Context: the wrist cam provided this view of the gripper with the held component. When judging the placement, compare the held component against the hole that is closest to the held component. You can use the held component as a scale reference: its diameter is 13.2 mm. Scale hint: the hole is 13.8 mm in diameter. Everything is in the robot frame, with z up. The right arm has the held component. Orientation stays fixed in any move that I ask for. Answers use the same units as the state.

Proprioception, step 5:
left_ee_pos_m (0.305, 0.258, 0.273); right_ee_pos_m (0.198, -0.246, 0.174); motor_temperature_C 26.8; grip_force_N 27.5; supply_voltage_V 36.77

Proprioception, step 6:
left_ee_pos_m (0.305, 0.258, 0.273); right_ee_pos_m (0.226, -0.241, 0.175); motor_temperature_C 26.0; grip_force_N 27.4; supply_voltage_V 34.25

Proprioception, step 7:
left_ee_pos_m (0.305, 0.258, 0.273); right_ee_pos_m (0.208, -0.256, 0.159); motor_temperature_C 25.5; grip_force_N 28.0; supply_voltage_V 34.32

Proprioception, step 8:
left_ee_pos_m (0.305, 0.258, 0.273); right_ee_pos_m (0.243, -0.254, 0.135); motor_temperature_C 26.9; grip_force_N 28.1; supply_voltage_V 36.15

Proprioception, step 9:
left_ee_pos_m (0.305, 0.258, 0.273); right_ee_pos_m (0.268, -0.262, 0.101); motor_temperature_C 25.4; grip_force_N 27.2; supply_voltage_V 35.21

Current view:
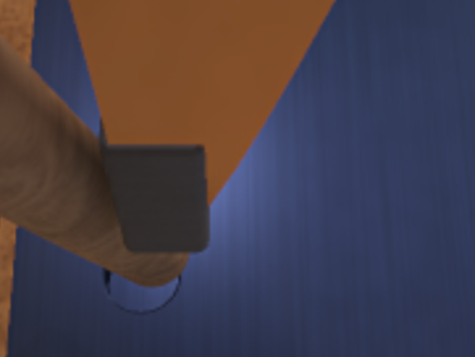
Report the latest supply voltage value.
35.21 V
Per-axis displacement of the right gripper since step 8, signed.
(0.025, -0.008, -0.034)
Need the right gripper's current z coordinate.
0.101
